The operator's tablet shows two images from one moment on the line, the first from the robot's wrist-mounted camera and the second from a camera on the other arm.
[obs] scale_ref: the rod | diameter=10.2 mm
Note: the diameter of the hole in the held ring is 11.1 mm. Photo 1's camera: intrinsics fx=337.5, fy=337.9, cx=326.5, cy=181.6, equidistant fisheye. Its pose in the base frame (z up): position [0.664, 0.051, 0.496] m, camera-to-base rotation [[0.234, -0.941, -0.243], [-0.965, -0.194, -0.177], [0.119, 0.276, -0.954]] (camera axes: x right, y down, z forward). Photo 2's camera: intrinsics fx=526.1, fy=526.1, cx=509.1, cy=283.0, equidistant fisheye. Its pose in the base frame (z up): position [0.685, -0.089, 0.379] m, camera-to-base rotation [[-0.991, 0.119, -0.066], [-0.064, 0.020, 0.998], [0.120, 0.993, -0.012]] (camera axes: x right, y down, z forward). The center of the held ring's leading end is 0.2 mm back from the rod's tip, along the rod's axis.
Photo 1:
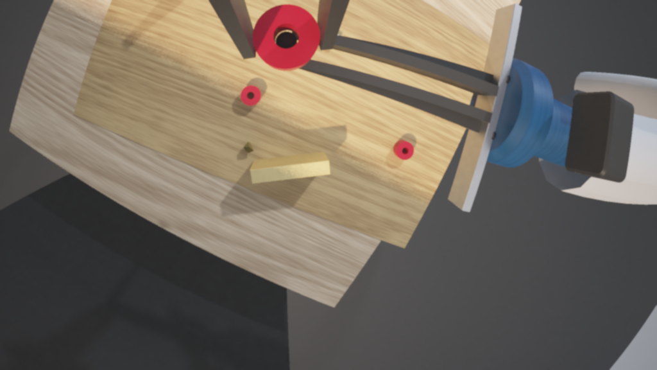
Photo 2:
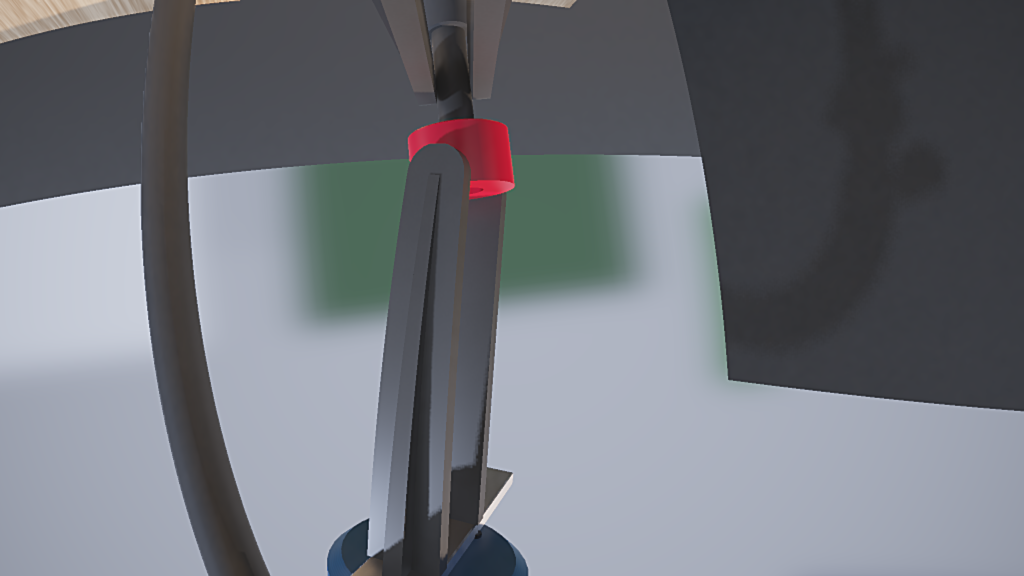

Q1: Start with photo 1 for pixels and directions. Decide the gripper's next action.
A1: It's lined up and straight, so guide it straight on.
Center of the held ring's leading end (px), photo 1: x=286, y=41
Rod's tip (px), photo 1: x=286, y=41
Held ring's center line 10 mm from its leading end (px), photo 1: x=286, y=38
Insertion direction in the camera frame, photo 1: [-0.10, -0.27, 0.96]
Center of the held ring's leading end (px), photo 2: x=457, y=134
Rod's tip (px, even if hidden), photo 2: x=458, y=134
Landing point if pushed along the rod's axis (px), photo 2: x=457, y=133
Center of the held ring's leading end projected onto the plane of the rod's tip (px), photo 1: x=286, y=41

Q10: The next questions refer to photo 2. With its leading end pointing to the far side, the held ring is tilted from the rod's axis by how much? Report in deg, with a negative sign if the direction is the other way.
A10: 0.0
